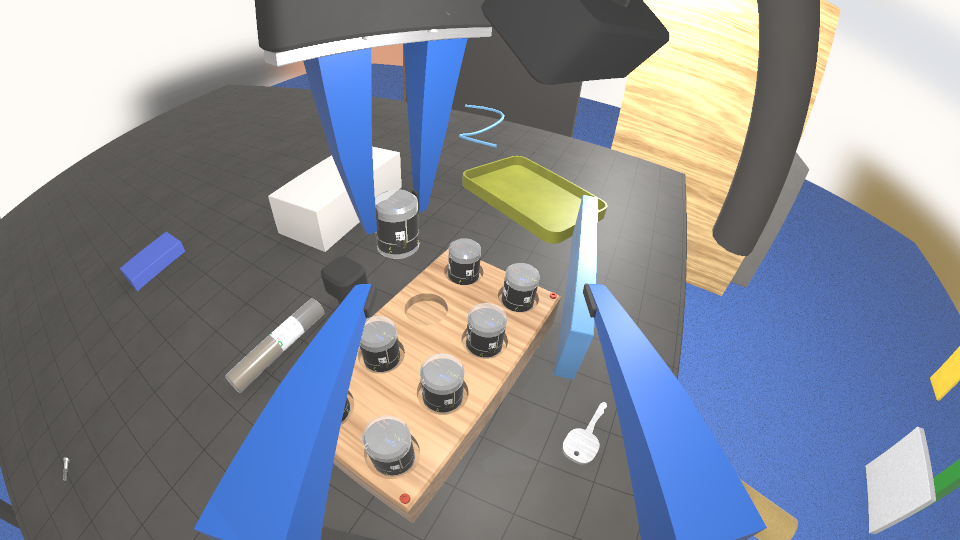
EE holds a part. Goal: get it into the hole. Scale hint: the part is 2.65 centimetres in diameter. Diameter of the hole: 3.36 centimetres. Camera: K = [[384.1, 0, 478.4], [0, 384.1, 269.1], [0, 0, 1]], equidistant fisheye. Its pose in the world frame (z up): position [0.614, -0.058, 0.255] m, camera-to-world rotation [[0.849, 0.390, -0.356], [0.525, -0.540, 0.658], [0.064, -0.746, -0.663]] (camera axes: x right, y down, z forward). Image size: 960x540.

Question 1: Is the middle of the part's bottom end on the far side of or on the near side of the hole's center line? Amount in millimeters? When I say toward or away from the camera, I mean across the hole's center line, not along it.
Near side, 9 mm

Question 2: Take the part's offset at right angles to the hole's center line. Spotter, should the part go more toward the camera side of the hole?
No

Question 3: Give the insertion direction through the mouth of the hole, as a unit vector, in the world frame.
[0.00, 0.00, -1.00]

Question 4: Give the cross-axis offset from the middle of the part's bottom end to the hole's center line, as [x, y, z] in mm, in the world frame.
[6.0, 17.7, 0.0]

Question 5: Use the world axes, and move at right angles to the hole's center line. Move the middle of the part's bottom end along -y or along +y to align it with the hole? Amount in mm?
+y, 18 mm

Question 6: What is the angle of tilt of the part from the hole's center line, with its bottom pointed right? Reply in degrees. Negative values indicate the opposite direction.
0

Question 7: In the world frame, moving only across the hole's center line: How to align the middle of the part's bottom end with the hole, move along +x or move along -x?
+x

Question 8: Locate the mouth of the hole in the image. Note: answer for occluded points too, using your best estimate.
(426, 308)

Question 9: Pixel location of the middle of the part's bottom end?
(398, 247)

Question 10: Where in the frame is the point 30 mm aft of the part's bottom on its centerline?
(395, 207)

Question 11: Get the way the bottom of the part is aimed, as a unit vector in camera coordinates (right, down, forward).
[-0.06, 0.75, 0.66]

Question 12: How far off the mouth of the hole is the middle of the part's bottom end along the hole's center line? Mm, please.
69 mm

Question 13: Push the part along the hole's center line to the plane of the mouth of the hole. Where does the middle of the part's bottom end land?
(405, 319)

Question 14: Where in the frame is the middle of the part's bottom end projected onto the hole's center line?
(423, 237)
